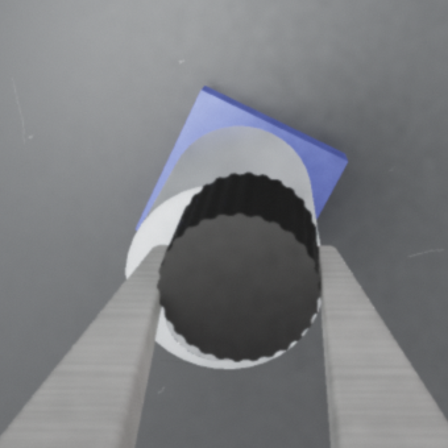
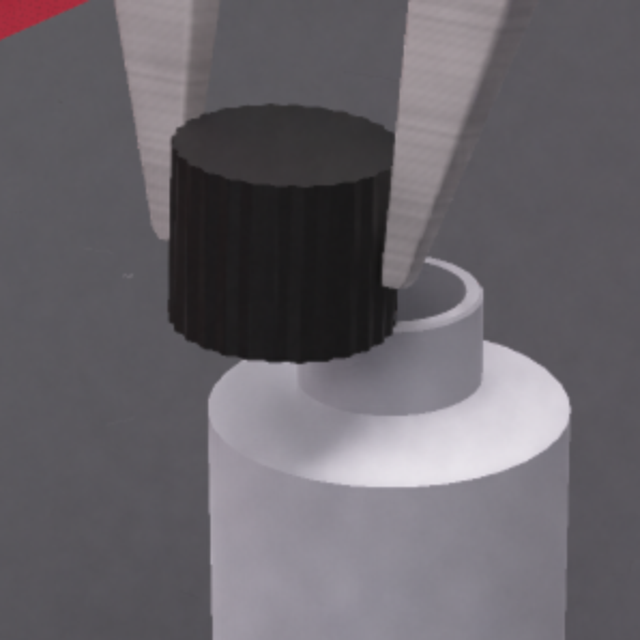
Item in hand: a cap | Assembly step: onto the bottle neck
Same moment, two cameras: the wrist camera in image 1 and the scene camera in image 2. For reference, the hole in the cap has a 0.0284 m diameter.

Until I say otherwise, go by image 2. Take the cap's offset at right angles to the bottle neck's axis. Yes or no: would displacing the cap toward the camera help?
No

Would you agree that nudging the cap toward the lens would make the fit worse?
Yes

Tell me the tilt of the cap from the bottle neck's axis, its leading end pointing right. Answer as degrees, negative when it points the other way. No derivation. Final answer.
-2

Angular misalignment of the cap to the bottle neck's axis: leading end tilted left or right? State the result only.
Left
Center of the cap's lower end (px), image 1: (247, 238)
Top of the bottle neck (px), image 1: (218, 311)
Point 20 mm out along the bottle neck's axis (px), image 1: (211, 354)
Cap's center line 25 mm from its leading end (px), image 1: (238, 287)
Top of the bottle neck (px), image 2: (389, 289)
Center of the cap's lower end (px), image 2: (282, 317)
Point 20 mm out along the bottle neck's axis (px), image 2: (389, 161)
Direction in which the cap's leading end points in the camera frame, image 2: [-0.07, 0.89, 0.46]
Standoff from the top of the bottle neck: 2.0 mm
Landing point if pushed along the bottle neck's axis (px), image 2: (282, 330)
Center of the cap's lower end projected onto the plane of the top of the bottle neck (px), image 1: (247, 235)
